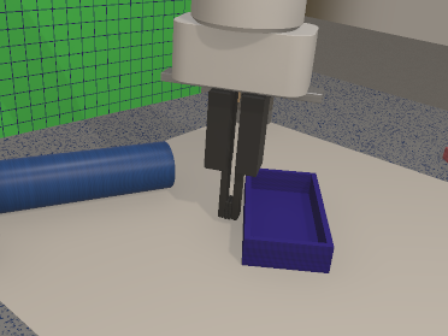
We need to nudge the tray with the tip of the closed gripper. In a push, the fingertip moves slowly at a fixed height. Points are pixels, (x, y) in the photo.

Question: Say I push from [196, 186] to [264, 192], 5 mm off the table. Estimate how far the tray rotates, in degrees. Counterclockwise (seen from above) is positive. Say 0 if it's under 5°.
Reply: -18
